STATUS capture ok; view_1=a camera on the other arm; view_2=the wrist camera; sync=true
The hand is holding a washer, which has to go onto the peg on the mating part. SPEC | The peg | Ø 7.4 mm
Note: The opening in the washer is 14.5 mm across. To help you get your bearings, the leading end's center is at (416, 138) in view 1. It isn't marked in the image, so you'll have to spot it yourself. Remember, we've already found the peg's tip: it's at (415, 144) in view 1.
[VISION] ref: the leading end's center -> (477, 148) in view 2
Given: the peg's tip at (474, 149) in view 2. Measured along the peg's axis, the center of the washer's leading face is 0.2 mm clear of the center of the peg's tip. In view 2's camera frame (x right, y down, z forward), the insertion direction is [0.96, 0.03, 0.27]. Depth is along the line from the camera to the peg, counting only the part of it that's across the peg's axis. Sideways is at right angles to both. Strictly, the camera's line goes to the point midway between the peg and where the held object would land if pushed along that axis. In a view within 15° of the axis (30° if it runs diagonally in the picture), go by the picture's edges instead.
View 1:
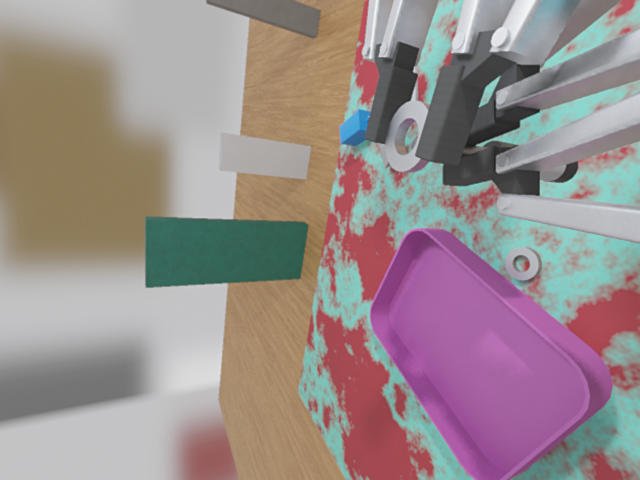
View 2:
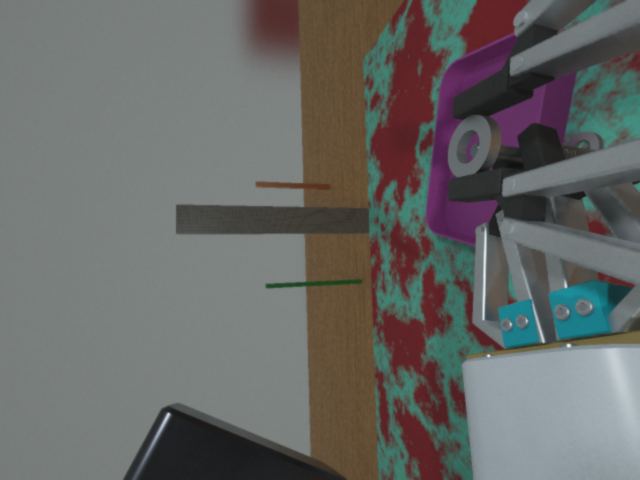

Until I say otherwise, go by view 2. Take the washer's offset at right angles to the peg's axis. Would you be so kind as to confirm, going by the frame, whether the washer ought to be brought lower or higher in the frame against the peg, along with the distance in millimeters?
Lower, 1 mm
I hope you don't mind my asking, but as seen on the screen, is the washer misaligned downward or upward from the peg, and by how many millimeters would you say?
Upward, 1 mm
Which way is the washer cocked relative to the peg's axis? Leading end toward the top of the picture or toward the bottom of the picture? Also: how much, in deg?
0°
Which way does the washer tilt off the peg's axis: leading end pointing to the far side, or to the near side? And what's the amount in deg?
0°
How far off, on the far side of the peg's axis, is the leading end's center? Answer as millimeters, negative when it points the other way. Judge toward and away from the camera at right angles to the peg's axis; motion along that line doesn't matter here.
-2
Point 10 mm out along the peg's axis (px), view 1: (395, 141)
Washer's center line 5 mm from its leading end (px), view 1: (406, 137)
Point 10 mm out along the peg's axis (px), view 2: (455, 147)
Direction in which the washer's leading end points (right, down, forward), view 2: [0.96, 0.03, 0.28]
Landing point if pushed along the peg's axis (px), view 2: (478, 148)
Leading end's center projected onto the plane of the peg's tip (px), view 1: (416, 138)
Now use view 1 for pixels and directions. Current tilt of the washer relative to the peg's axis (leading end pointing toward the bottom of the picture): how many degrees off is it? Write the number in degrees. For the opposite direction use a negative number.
0
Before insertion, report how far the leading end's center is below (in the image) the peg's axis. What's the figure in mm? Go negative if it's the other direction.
-2
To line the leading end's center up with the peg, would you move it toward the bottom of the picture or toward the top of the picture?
Down
